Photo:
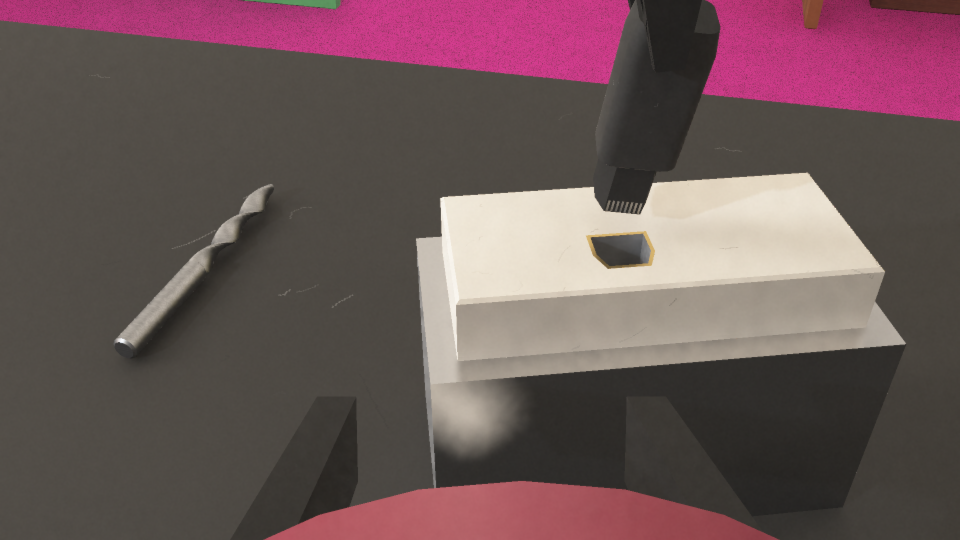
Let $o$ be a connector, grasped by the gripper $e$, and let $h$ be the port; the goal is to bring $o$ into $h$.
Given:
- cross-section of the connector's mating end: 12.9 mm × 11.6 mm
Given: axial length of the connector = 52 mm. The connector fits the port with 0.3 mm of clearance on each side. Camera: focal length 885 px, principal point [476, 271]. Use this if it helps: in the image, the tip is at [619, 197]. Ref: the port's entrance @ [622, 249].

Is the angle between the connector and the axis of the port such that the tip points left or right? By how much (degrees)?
left, 8 degrees
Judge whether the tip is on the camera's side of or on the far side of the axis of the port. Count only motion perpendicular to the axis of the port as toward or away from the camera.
far side
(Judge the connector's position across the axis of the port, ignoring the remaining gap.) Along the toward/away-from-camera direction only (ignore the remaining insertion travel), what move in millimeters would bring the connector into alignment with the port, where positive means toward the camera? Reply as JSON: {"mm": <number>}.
{"mm": 9.9}
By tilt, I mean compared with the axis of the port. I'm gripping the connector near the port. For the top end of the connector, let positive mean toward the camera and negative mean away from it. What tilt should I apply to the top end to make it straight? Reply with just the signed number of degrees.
-10
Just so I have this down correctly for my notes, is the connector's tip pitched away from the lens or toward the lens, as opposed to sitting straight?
Away
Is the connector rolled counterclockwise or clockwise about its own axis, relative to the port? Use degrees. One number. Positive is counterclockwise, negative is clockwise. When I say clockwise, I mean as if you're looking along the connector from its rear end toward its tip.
-7
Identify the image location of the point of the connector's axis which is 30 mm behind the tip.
[650, 99]
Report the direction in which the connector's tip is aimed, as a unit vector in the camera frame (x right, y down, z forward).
[-0.11, 0.66, 0.75]
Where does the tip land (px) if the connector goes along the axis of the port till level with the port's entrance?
[616, 226]
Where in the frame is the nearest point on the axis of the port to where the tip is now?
[626, 220]
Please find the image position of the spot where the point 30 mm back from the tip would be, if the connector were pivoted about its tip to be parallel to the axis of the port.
[631, 85]
